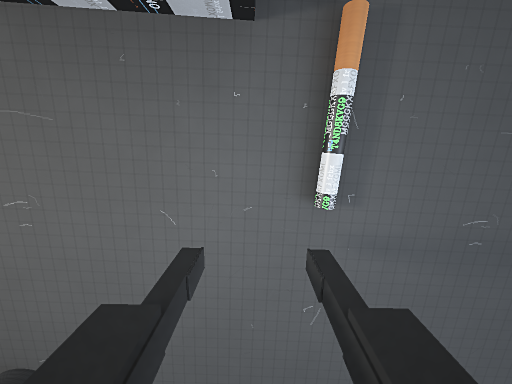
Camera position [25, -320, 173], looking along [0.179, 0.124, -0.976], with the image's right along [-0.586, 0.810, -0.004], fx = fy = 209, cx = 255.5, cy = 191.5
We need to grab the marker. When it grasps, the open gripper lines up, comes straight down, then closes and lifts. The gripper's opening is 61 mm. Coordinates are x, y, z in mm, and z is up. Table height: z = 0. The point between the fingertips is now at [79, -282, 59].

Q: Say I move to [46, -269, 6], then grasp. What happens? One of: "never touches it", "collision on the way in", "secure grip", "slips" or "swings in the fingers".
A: collision on the way in

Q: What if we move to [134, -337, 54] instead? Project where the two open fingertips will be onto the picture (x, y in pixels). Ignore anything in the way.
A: [87, 271] and [182, 272]

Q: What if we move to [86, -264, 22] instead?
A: [229, 252] and [307, 253]

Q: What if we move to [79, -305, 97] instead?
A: [133, 276] and [283, 278]

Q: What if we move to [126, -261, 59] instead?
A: [193, 328] and [286, 329]
